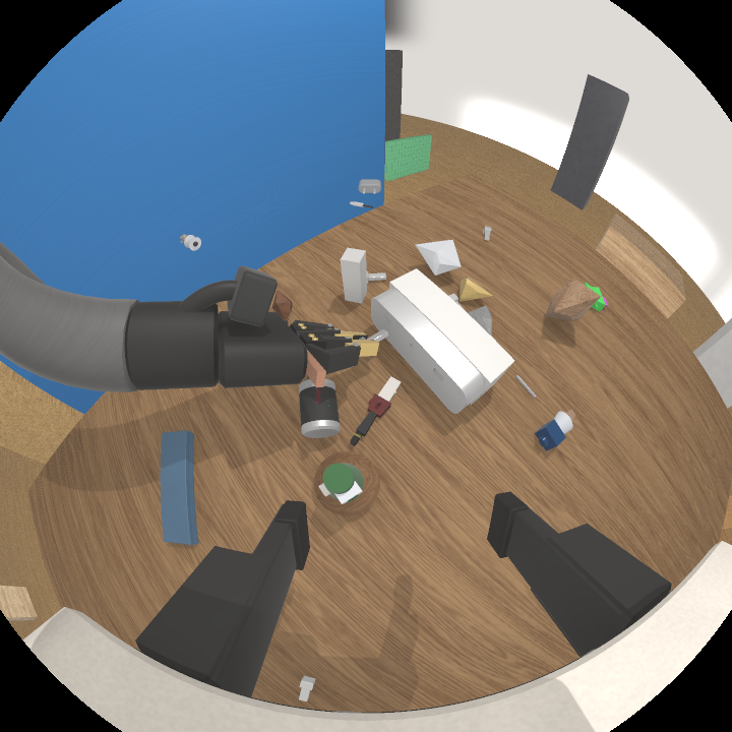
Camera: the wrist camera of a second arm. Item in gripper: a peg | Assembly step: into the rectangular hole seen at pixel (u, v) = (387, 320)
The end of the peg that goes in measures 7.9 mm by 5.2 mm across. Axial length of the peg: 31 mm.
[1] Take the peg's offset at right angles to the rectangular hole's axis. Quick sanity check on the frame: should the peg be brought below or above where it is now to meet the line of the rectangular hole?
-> Above
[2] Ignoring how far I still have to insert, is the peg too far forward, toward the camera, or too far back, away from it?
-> It's too far back.
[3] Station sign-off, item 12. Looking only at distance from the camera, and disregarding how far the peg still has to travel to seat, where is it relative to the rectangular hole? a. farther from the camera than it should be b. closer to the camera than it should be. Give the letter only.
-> a
